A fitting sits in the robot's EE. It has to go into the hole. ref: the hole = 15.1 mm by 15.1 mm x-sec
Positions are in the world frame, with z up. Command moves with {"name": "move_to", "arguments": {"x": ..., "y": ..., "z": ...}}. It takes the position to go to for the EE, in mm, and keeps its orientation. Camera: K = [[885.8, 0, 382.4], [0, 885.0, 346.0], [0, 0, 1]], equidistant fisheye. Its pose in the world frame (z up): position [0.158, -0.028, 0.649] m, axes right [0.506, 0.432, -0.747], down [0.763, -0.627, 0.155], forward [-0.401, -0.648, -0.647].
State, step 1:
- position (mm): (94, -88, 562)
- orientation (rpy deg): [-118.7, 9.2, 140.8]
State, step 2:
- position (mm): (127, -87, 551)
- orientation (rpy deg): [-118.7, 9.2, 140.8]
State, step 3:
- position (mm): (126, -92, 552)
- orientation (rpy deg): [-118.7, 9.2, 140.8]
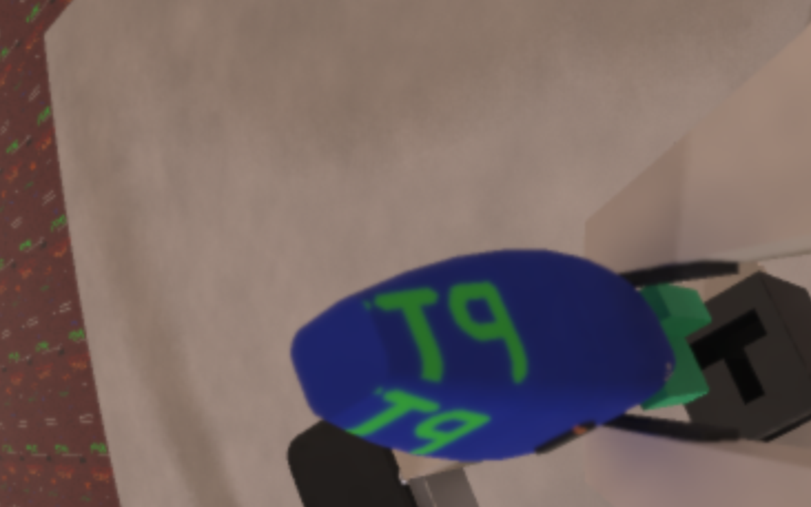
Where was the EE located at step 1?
(94, -88, 562)
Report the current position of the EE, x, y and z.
(126, -92, 552)
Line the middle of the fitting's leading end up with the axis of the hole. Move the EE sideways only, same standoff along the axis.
{"name": "move_to", "arguments": {"x": 129, "y": -91, "z": 552}}
